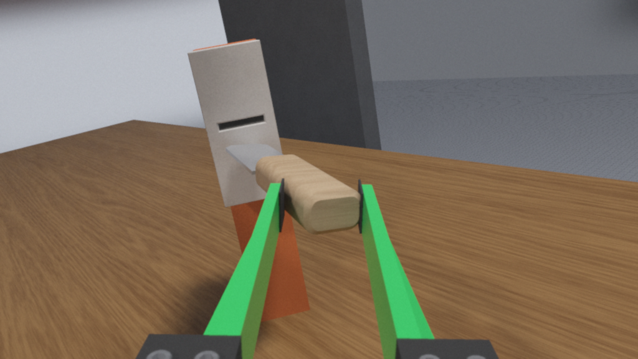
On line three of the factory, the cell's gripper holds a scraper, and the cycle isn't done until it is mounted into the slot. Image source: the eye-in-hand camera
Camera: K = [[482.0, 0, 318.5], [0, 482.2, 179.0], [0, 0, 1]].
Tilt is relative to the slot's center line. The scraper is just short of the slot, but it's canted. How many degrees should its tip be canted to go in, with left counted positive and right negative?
-12.4°
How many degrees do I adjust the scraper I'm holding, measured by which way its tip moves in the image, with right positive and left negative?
12.4°
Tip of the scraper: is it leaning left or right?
Left.
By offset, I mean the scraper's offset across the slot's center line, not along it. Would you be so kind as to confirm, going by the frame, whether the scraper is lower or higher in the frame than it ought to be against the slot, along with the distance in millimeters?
Lower, 12.7 mm
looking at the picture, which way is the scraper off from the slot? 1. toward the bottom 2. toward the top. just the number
1
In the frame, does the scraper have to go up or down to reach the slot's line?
It has to go up in the frame.
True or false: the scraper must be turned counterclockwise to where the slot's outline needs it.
True
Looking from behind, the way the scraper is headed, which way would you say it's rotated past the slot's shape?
Clockwise.
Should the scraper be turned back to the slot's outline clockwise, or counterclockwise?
counterclockwise
